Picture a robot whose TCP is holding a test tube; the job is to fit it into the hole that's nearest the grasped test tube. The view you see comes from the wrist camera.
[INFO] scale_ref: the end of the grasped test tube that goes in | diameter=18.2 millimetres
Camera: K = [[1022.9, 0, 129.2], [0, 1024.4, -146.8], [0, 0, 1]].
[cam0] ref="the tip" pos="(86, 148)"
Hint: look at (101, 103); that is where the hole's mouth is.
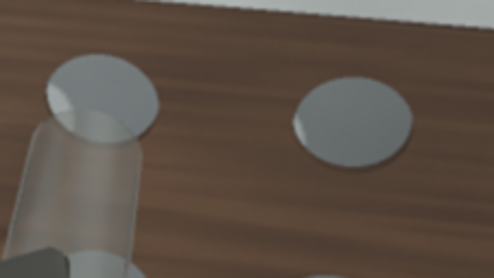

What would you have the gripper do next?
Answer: Tilt the test tube's rear end 3 degrees left and 5 degrees towards the camera, pivoting on its tip. Shift the test tube 2 mm away from the camera. Then slide it straight in.
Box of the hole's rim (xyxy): [45, 54, 158, 149]
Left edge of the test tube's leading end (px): (37, 137)
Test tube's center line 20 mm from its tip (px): (69, 246)
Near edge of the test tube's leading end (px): (95, 111)
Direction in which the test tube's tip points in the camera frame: [0.09, -0.47, 0.88]
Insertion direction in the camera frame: [0.12, -0.38, 0.92]
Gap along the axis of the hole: 14 mm
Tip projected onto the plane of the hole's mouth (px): (99, 95)
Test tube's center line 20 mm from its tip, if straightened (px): (65, 237)
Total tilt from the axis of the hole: 5 degrees
